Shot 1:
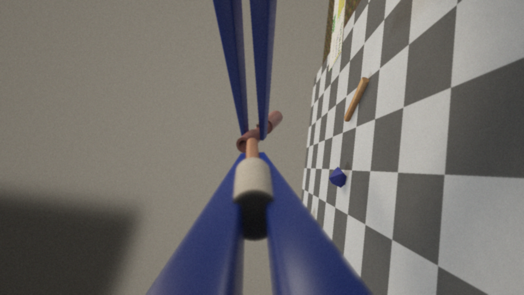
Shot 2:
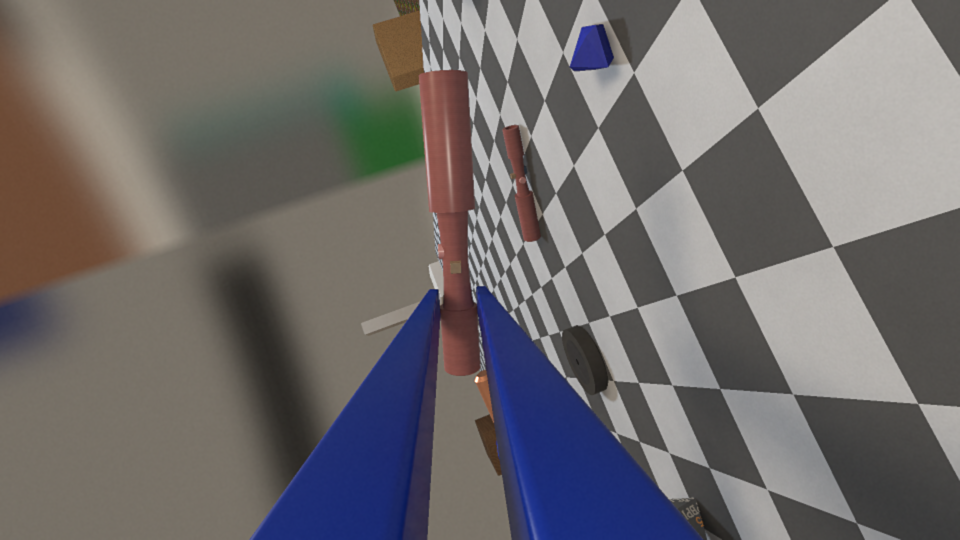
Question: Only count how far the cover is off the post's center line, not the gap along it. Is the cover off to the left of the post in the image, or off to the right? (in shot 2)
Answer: It's off to the left.

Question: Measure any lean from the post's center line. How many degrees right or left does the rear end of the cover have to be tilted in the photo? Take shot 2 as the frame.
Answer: 19.2° left.

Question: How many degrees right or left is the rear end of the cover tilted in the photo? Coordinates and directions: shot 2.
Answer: 19.2° right.

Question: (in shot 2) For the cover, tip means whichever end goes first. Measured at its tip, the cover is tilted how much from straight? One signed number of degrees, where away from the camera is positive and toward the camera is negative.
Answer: +7.3°

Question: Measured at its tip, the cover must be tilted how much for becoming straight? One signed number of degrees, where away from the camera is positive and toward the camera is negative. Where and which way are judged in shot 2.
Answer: -7.3°

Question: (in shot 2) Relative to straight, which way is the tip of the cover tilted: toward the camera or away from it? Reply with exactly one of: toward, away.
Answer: away

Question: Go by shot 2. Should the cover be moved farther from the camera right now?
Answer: No

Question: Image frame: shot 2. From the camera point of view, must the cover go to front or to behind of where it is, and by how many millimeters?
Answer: To front, 3 mm
